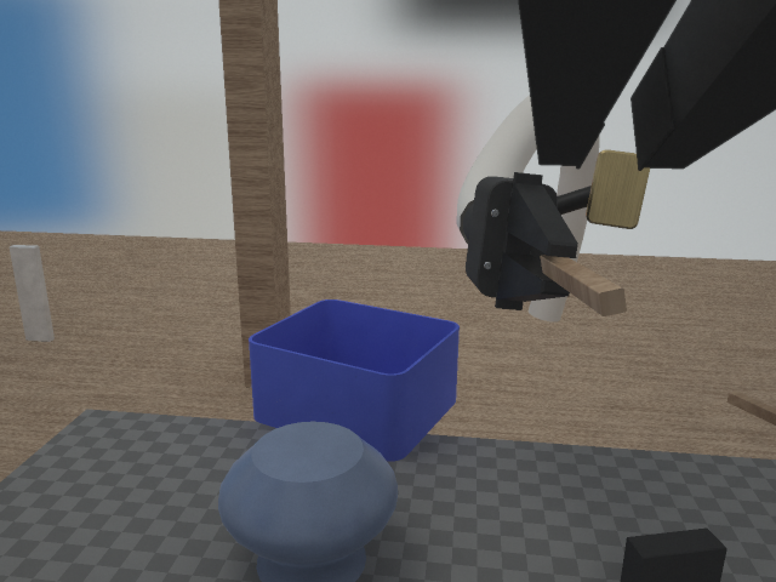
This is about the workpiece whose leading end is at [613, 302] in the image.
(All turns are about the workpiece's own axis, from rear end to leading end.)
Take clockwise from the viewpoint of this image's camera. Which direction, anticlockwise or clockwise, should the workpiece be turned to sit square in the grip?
Clockwise
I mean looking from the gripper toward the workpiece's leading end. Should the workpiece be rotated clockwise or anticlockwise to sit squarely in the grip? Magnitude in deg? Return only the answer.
18 degrees anticlockwise
